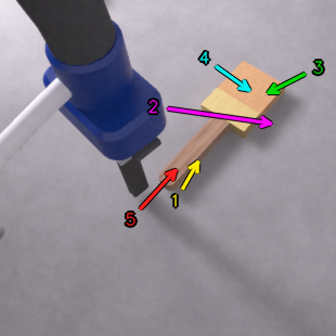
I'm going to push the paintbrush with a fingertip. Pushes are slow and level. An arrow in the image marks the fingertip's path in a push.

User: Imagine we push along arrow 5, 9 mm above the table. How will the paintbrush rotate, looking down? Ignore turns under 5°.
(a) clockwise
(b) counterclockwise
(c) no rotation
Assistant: c
